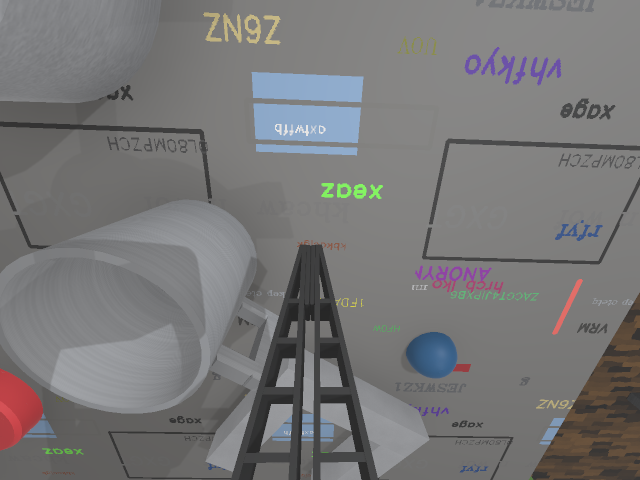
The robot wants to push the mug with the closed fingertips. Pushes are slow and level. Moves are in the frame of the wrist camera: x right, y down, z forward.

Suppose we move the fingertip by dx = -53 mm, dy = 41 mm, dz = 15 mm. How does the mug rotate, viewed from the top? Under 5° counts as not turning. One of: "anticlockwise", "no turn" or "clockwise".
clockwise

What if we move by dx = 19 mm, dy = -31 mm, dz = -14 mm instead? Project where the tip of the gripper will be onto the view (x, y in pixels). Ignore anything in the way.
(356, 182)

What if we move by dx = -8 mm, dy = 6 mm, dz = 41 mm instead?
(301, 260)
